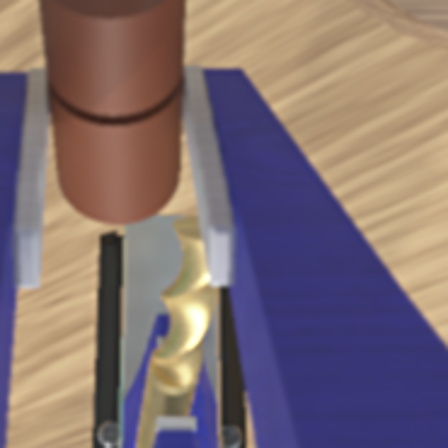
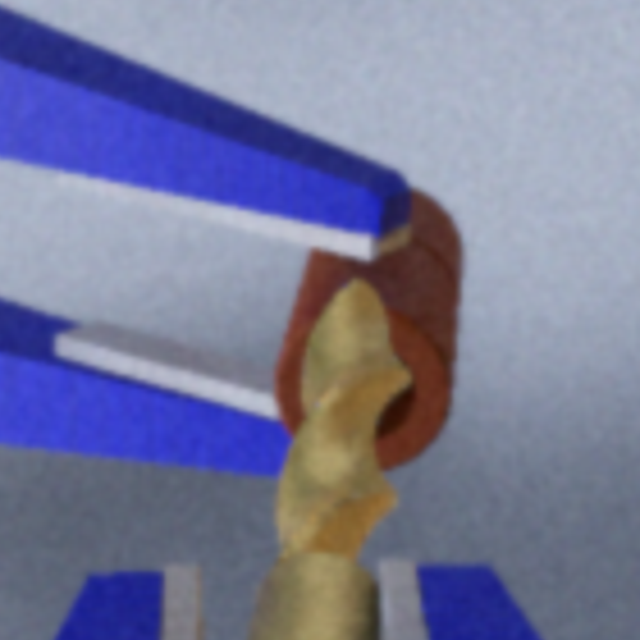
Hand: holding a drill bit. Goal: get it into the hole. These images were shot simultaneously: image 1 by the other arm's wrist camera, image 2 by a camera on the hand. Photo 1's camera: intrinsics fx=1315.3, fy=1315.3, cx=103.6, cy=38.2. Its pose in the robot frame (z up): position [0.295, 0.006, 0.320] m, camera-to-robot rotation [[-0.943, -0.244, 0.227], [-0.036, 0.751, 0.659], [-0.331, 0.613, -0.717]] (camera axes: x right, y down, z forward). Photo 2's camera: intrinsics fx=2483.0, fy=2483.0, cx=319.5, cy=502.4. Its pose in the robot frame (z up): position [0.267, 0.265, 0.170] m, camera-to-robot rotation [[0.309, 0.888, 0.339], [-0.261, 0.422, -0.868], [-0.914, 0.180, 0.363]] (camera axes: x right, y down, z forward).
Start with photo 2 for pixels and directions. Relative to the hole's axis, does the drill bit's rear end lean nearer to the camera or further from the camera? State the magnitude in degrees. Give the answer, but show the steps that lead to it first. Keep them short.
If it were straight, the drill bit would be seen about 19° from end-on
It's seen about 23° from end-on
Its rear end leans 23 - 19 = 4° further from the camera, so its leading end points nearer to the camera
=> 4 deg further

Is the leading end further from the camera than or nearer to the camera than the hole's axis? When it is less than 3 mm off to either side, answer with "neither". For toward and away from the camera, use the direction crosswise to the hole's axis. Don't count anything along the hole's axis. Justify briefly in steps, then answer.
Photo 2: leading end at (364, 328), hole at (362, 391)
Photo 1: leading end at (202, 229), hole at (118, 173)
Let g be the gap along the axis, d the offset away from photo 2's camera, and s the offset to the right in photo 2
s ≈ -0.7 mm
In photo 2 it looks -4.1 mm out along the axis: 0.34 g + 0.94 d + 0.01 s = -4.1
In photo 1 it looks 6.6 mm out along the axis: 0.54 g + 0.1 d - 0.84 s = 6.6
Solving: g = 12.8 mm, d = -9.0 mm
=> Nearer
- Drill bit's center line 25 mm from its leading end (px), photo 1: (182, 327)
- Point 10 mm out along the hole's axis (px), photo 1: (120, 221)
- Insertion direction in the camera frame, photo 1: [-0.03, -0.62, -0.79]
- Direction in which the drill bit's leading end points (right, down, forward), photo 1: [0.04, -0.61, -0.79]
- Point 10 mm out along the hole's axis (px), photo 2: (353, 441)
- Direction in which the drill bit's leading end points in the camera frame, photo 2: [0.07, -0.44, 0.89]
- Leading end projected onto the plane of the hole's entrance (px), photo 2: (375, 270)
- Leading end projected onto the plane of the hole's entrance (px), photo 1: (206, 166)

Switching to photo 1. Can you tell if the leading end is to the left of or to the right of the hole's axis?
Right

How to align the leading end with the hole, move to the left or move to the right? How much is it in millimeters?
9.1 mm left
